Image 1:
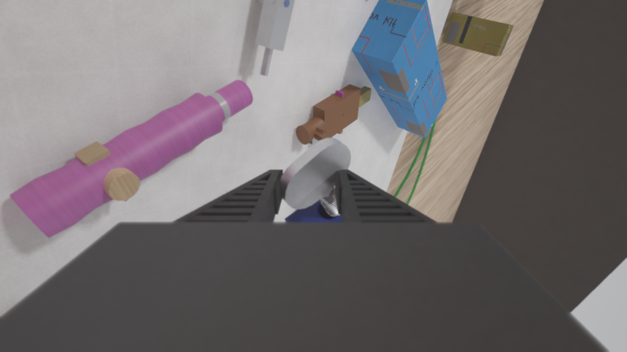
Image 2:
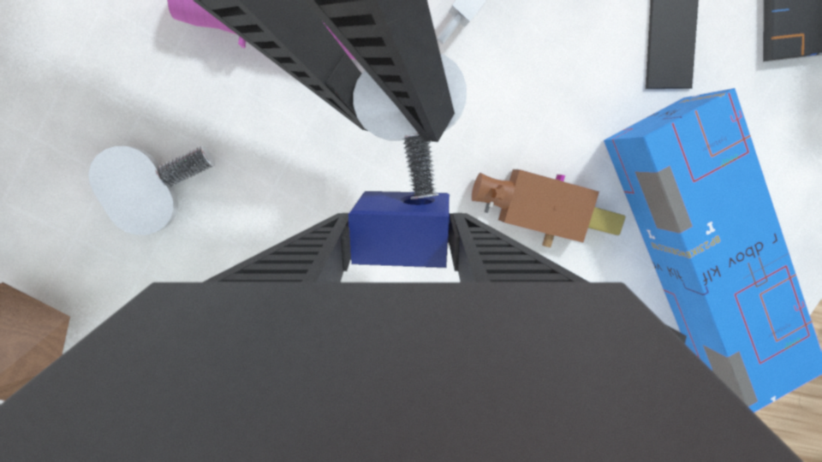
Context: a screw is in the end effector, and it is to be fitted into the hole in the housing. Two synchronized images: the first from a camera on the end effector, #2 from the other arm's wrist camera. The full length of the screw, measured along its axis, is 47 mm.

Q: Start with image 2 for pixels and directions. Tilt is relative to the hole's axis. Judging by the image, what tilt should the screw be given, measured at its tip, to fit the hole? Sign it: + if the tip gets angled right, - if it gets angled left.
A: -8°

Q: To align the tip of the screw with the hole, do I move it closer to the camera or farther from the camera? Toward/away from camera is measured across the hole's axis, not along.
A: Farther

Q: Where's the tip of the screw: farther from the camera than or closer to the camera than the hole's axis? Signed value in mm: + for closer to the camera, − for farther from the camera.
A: 2.7

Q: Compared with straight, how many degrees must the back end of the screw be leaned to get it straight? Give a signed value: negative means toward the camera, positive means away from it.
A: -17°

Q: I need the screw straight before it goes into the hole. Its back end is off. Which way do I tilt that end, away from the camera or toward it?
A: Toward the camera.
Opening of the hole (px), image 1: (328,209)
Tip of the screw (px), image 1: (335,208)
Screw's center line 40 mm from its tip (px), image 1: (311,166)
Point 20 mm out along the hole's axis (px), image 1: (329,193)
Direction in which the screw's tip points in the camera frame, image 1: [0.31, 0.54, 0.79]
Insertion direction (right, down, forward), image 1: [0.01, 0.46, 0.89]
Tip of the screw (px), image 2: (424,197)
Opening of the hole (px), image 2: (417,199)
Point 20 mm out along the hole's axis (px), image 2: (417,142)
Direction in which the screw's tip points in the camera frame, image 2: [0.14, 0.99, 0.08]
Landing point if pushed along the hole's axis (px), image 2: (424,202)
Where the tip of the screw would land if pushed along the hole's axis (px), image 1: (335,209)

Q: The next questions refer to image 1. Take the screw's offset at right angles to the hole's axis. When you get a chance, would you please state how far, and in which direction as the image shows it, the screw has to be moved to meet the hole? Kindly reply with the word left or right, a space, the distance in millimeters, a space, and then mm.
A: left 3.6 mm

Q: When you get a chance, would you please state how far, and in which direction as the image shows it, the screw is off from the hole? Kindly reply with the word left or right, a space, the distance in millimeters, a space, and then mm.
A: right 3.6 mm
